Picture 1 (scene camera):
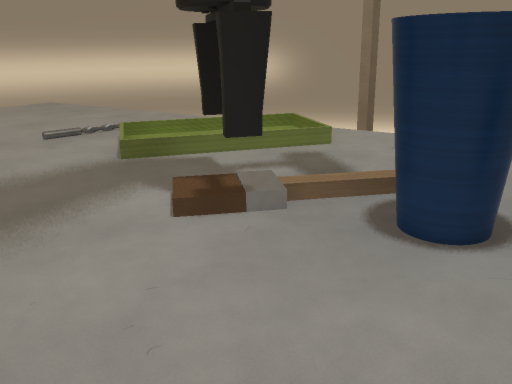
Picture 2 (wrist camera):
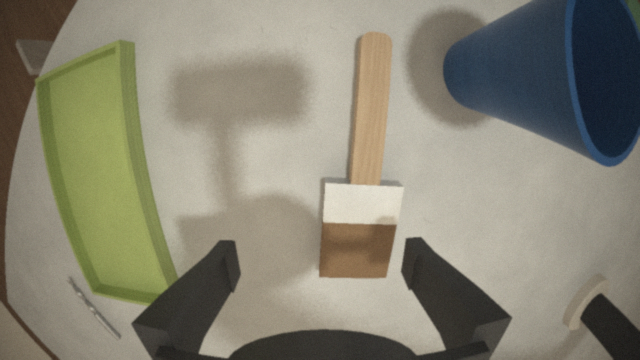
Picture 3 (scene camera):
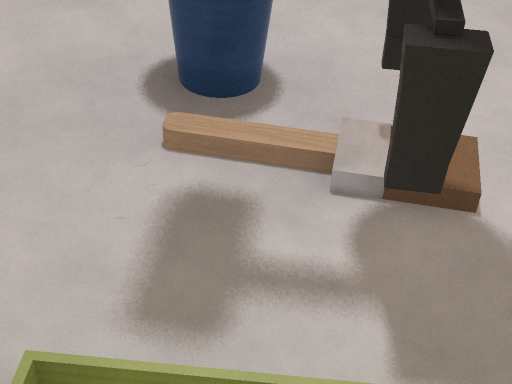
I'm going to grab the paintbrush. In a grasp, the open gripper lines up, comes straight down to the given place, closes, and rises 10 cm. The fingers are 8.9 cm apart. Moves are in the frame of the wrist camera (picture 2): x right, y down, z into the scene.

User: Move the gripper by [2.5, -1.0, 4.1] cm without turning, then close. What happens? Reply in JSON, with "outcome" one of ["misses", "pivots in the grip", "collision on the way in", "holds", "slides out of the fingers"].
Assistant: {"outcome": "holds"}

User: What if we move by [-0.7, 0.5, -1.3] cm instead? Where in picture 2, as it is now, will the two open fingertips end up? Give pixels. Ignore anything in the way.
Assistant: [219, 273] and [397, 272]

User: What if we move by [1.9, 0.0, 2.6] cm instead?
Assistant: [279, 247] and [418, 242]
